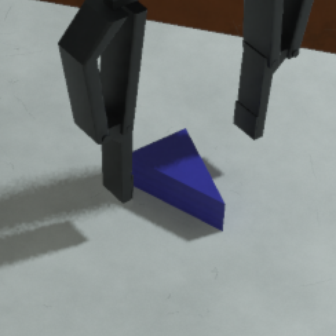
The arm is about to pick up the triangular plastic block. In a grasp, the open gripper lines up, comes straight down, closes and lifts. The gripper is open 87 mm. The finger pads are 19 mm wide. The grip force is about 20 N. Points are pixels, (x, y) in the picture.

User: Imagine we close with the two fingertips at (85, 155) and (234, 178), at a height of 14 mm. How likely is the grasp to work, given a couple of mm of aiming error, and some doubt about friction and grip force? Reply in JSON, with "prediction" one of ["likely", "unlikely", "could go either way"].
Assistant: {"prediction": "likely"}
